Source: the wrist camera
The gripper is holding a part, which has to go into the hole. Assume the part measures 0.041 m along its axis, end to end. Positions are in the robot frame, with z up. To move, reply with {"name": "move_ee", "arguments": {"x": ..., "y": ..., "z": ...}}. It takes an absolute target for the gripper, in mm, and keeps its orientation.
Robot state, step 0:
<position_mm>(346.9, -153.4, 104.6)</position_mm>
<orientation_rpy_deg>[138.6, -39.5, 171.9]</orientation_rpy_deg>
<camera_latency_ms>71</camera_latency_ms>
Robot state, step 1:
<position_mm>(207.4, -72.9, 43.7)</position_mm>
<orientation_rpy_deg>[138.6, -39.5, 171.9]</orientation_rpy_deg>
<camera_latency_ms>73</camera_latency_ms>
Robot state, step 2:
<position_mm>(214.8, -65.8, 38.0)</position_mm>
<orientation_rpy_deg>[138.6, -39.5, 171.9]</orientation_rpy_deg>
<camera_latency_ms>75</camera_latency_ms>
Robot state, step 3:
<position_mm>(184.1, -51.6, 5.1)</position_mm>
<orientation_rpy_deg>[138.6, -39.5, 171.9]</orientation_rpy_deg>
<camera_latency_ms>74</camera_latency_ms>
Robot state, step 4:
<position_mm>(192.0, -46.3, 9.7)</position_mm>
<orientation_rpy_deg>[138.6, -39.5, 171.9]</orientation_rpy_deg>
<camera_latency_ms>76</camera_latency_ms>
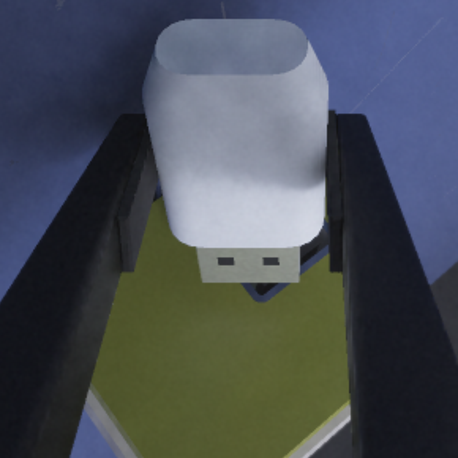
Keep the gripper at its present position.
{"name": "move_ee", "arguments": {"x": 192.0, "y": -46.3, "z": 9.7}}
